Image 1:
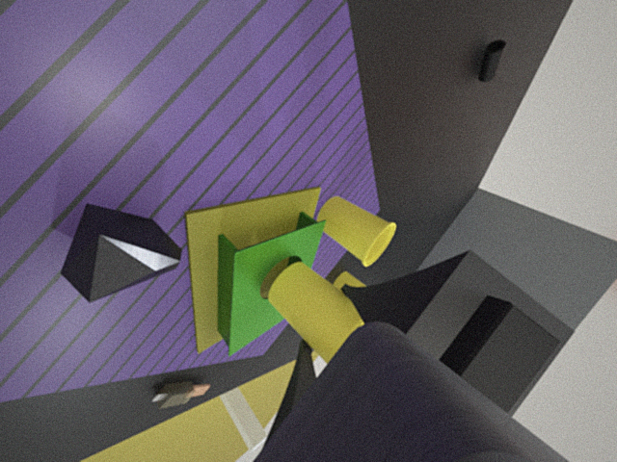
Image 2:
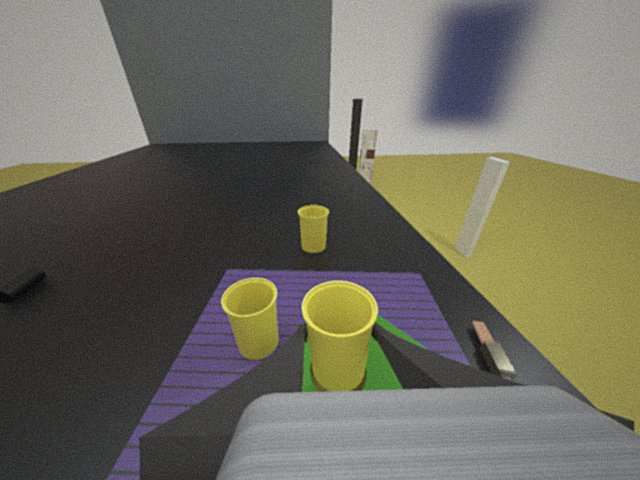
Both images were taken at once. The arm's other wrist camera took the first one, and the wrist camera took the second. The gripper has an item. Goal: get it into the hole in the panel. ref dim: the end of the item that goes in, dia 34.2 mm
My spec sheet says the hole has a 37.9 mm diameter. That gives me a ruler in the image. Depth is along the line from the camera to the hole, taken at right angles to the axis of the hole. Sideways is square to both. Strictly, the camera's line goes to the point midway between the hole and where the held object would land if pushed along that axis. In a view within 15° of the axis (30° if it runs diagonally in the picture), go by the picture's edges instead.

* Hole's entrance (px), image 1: [282, 277]
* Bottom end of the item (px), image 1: [287, 283]
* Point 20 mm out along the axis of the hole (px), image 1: [301, 296]
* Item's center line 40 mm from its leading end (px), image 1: [333, 323]
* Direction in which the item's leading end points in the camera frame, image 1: [-0.72, -0.50, 0.49]
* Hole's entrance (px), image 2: [338, 370]
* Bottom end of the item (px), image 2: [338, 365]
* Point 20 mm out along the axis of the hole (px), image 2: [339, 351]
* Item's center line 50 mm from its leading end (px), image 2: [339, 310]
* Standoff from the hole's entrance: 6 mm
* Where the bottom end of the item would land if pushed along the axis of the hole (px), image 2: [337, 370]
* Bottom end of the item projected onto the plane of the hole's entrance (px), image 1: [282, 277]
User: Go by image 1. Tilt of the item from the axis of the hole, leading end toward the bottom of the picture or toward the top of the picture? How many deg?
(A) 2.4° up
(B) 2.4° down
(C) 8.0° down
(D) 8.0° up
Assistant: B
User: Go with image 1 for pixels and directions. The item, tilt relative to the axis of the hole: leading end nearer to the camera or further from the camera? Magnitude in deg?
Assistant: Nearer, 0.8°
